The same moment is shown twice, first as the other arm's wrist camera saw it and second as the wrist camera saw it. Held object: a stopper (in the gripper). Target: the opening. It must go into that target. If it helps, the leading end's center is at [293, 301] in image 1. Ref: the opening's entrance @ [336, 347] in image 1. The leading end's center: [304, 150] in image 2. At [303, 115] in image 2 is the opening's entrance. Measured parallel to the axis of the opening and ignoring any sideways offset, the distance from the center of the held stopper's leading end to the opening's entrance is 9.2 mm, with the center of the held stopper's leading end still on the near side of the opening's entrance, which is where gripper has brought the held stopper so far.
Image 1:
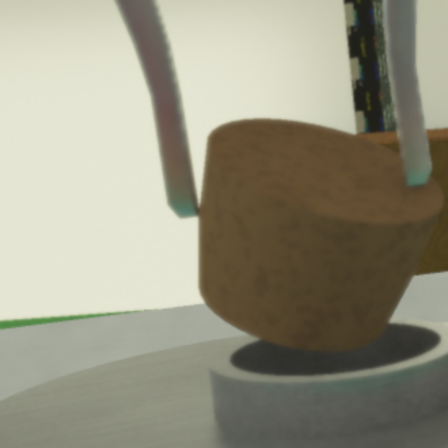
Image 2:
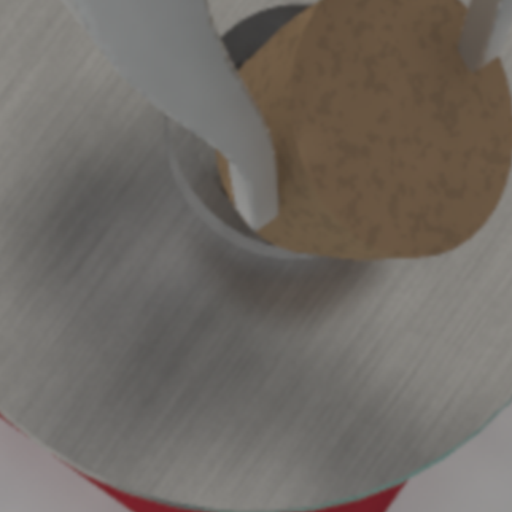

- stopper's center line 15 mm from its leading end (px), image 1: [315, 215]
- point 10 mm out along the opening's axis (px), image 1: [330, 287]
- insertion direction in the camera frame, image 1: [0.07, 0.97, 0.24]
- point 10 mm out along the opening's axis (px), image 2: [315, 95]
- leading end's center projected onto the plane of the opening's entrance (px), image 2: [293, 165]
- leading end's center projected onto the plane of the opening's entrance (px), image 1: [300, 358]

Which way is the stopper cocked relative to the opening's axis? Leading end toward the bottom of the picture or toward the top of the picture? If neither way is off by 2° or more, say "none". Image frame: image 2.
none

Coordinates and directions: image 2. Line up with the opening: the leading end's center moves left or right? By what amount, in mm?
1.5 mm right

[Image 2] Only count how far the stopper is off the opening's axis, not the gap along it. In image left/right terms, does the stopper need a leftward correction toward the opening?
No

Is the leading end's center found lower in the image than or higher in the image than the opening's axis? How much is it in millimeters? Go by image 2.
7.6 mm lower

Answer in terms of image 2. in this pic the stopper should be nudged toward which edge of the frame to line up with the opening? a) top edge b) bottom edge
a
